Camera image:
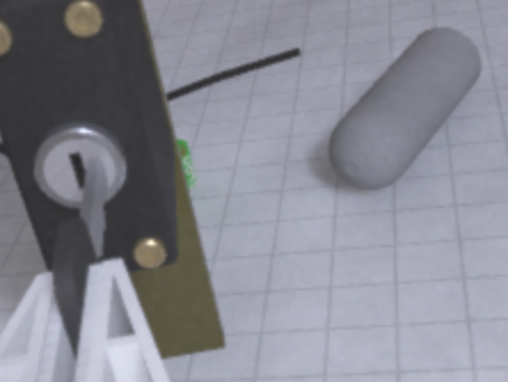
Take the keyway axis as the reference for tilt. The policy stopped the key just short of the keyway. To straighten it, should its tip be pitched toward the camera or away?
Its tip should be pitched toward the camera.
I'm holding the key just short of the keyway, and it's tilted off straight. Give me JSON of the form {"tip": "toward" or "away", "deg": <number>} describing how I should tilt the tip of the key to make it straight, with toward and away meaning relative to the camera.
{"tip": "toward", "deg": 2}
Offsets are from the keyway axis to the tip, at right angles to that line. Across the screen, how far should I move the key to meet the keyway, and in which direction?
4 mm to the left
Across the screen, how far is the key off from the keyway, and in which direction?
4 mm to the right
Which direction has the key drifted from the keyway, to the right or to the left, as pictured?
It has drifted to the right.
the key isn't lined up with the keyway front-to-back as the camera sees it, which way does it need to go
back, away from the camera
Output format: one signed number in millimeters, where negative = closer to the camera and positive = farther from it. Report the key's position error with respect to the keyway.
-1
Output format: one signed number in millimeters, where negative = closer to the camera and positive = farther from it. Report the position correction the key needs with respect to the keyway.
1
